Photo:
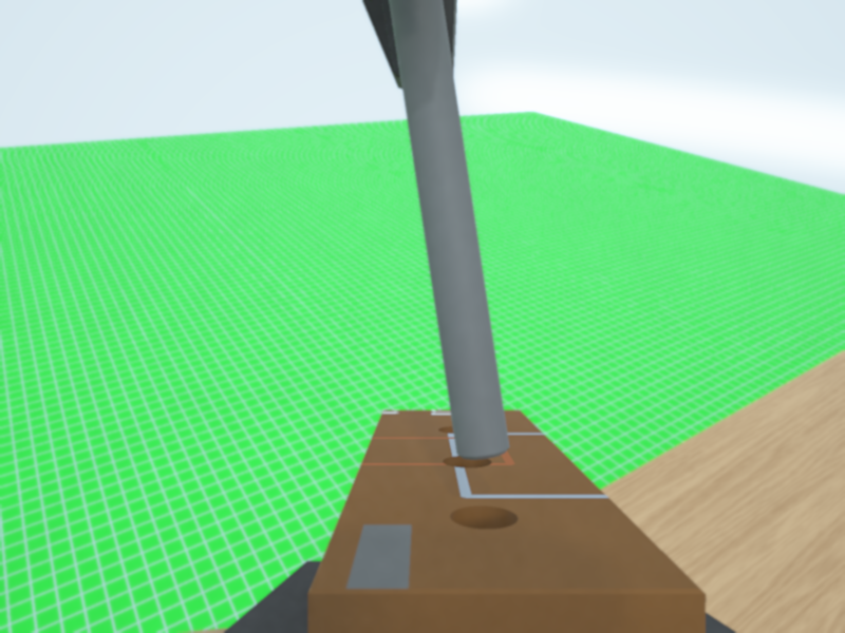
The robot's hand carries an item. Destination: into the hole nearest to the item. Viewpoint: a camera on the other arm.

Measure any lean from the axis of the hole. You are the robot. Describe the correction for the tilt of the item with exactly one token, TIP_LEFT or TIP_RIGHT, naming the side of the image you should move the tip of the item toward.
TIP_LEFT
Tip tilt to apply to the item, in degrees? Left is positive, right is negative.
+8.5°
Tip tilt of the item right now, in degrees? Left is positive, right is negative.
-8.5°
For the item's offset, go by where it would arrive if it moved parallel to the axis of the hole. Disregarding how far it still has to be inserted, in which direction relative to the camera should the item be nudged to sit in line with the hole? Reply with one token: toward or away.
away
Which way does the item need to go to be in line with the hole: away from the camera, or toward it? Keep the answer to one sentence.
It needs to go away from the camera.
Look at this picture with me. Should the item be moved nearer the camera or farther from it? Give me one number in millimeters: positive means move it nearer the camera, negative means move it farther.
-2.3 mm
